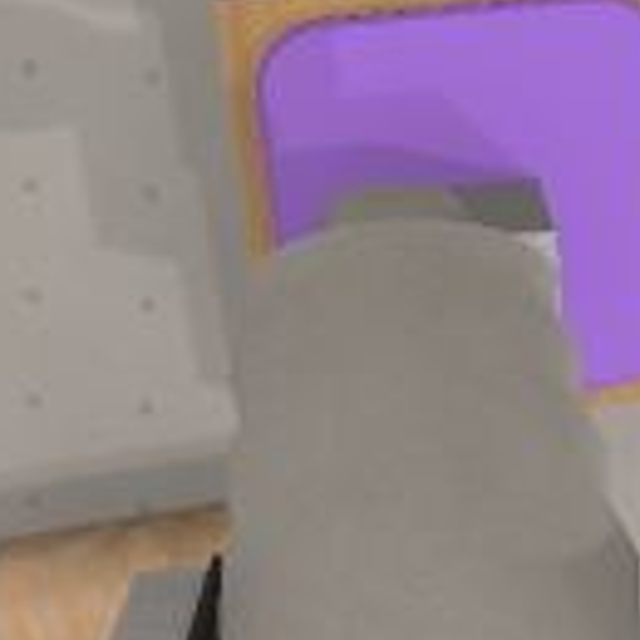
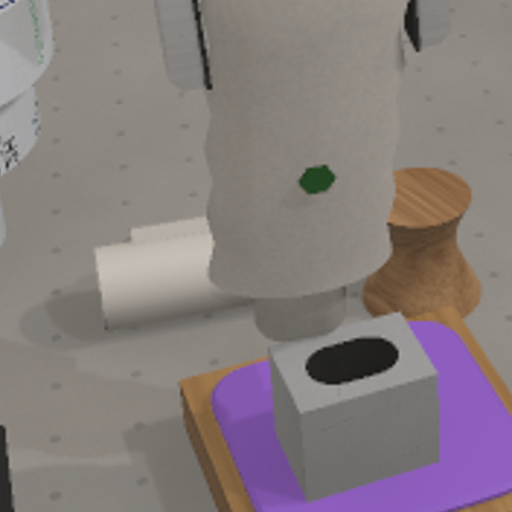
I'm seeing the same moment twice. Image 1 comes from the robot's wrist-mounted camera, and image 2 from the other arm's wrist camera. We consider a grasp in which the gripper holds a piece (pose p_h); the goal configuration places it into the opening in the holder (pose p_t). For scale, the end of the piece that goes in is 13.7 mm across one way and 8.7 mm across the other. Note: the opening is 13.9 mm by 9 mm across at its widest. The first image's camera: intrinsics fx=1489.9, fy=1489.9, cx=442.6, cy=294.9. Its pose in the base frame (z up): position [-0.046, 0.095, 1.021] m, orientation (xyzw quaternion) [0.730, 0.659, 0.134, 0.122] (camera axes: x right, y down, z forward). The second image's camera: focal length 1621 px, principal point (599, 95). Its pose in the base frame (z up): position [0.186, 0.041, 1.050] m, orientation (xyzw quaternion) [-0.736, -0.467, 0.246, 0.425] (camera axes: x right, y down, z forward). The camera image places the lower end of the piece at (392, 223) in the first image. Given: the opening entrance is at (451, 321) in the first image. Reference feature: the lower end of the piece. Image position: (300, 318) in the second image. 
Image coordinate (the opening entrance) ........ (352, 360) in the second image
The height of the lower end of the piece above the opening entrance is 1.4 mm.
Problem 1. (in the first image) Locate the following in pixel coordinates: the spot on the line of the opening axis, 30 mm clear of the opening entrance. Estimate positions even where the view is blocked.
(468, 468)
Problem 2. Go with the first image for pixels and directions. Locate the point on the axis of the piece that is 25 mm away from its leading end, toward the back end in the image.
(407, 374)
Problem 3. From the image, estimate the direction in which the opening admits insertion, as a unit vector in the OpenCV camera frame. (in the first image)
[-0.04, -0.35, 0.93]
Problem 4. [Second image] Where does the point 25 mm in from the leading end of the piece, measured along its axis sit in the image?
(302, 199)
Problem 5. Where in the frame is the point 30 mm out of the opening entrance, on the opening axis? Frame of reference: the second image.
(342, 194)
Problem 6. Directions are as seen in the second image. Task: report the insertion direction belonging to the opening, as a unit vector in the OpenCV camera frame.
[-0.04, 0.85, 0.52]
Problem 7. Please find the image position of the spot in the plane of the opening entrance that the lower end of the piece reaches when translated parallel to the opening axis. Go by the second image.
(300, 325)
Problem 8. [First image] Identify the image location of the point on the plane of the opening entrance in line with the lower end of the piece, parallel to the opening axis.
(392, 218)
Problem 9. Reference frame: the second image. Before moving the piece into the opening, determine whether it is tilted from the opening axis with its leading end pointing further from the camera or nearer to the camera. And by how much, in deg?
9.1° further
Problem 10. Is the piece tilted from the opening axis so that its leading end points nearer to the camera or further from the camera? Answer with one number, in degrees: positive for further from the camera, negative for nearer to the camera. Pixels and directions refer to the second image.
9.1
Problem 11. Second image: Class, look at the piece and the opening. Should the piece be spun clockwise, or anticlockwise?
anticlockwise
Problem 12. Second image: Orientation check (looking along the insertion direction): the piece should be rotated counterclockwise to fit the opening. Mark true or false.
True
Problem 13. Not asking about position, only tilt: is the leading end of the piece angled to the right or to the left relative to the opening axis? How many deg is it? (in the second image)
4.0° left
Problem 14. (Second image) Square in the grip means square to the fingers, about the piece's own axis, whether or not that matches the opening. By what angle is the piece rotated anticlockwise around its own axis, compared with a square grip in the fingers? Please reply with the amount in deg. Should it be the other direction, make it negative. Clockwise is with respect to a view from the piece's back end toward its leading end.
2.2
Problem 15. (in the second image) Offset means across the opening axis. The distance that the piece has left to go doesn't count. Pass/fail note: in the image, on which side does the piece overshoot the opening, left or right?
Left
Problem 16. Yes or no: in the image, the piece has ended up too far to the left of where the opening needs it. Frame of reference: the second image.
Yes
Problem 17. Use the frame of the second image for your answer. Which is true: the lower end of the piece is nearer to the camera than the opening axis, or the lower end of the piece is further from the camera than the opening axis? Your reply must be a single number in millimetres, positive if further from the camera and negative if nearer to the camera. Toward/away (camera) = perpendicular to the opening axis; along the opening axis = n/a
9
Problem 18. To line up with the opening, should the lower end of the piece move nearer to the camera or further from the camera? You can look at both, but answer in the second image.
Nearer
